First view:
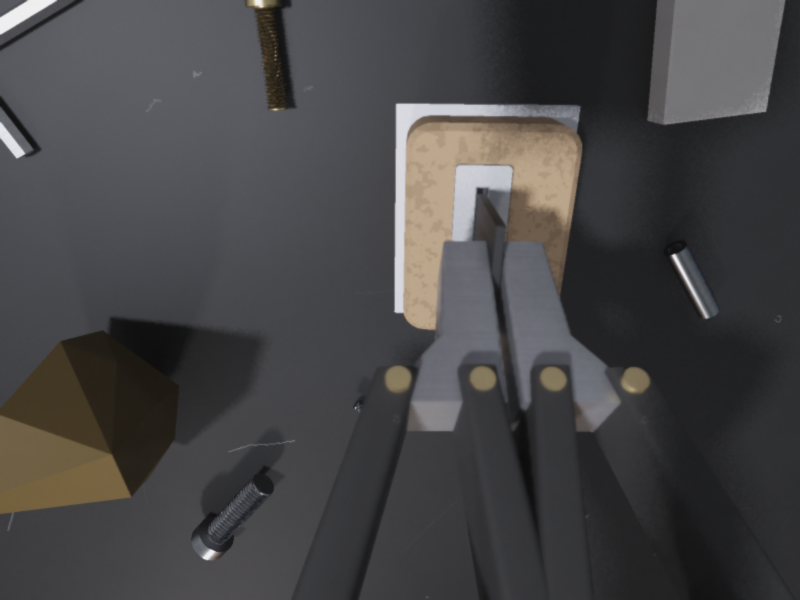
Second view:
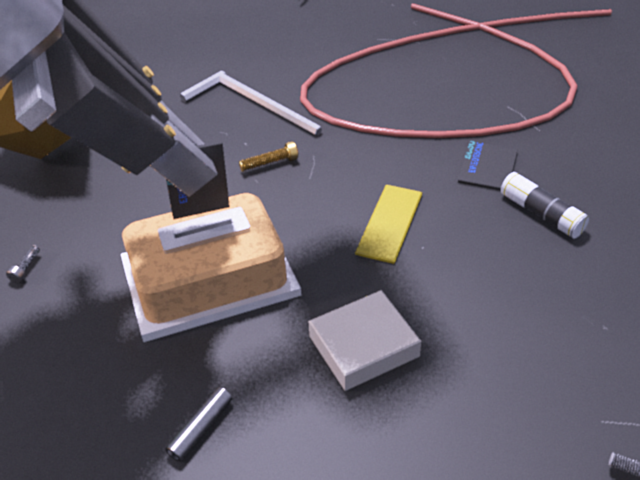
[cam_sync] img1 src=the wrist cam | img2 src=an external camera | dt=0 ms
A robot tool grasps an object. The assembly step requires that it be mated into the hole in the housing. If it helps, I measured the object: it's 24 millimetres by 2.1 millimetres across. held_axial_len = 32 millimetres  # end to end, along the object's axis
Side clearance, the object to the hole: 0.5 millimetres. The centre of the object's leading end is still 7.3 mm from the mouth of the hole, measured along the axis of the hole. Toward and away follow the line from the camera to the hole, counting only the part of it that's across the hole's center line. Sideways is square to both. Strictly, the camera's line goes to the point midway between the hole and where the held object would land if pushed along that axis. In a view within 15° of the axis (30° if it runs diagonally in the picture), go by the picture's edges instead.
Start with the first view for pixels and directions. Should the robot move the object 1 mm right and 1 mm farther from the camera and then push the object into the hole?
Not yet. Swing the object's back end 2° farther from the camera, pivoting on its leading end. Then make that move, and guide it straight in.
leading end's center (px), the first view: (477, 238)
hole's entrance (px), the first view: (479, 232)
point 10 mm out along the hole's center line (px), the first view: (483, 244)
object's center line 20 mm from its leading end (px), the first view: (487, 262)
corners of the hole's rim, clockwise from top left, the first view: (477, 188), (488, 188), (481, 273), (470, 273)
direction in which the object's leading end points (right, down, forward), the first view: [0.02, -0.39, 0.92]
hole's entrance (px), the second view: (203, 228)
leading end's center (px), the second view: (201, 212)
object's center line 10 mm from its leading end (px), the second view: (198, 193)
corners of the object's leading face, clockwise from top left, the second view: (172, 217), (228, 205), (230, 207), (173, 220)
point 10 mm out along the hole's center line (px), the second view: (199, 209)
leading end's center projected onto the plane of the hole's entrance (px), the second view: (204, 226)
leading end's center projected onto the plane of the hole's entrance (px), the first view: (475, 230)
